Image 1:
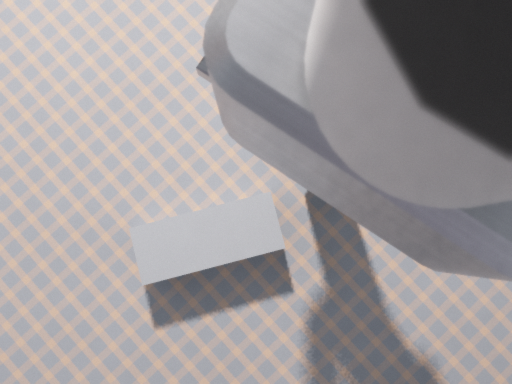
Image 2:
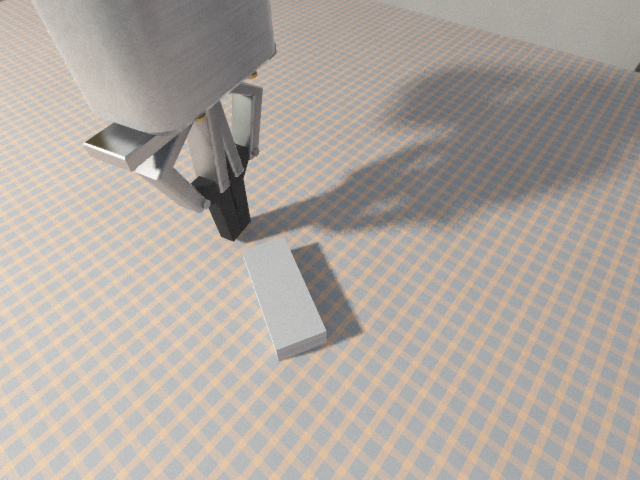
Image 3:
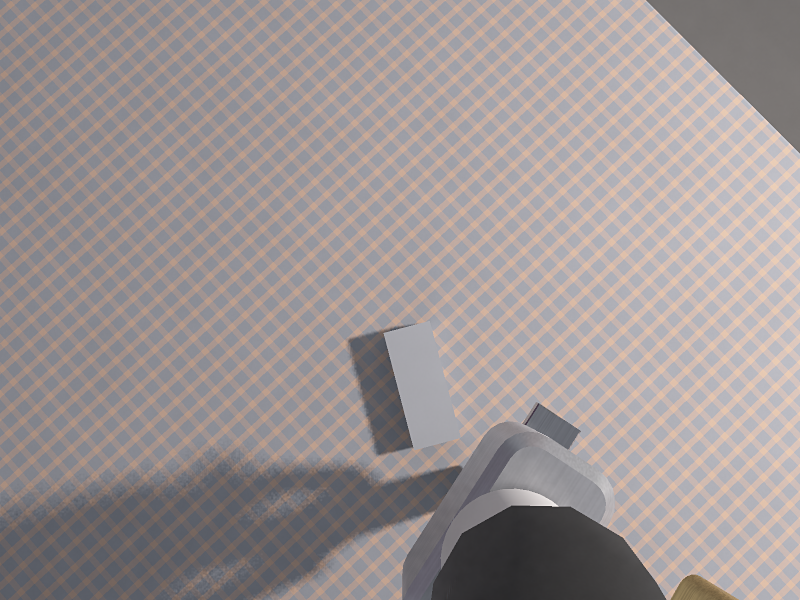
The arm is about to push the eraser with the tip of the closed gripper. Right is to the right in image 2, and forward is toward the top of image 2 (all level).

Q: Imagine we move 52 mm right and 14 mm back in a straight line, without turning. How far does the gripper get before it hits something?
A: About 23 mm
